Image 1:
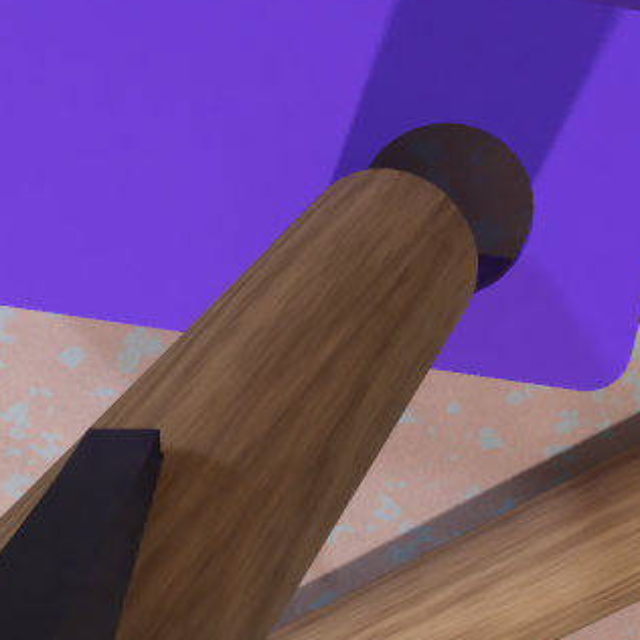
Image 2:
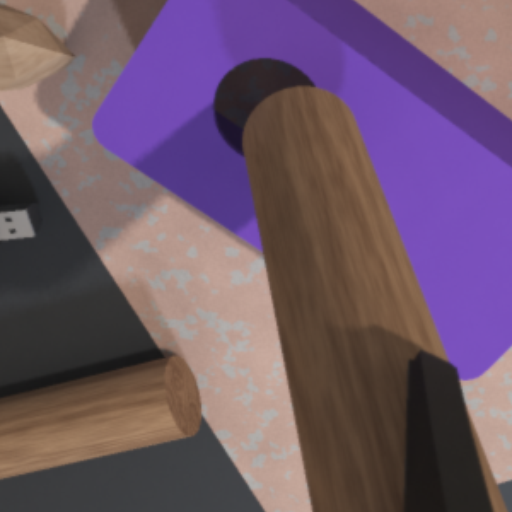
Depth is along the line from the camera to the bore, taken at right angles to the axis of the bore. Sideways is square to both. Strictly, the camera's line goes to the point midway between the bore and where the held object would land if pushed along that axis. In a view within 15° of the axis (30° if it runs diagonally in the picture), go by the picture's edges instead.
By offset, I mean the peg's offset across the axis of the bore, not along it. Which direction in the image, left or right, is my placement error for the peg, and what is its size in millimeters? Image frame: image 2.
Right, 8.2 mm

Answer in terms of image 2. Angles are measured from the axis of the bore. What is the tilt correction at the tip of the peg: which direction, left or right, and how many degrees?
Right, 16°
